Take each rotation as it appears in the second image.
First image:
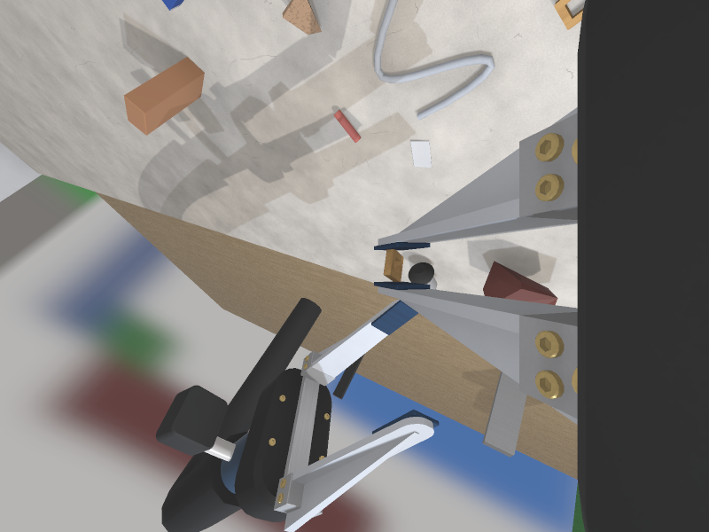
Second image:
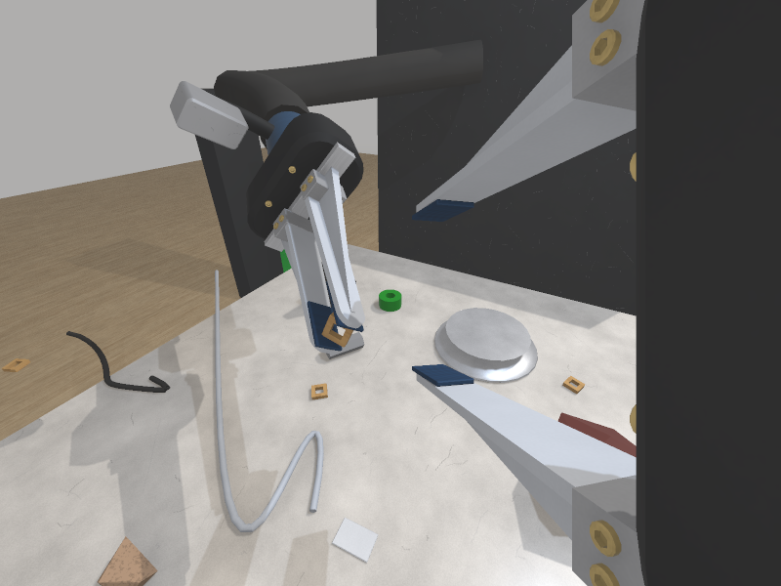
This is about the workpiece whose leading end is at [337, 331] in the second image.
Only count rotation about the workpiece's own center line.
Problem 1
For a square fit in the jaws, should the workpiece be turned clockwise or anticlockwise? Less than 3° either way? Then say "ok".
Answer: clockwise
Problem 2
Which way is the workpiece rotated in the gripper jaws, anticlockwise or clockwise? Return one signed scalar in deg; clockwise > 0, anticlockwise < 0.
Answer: -17.9
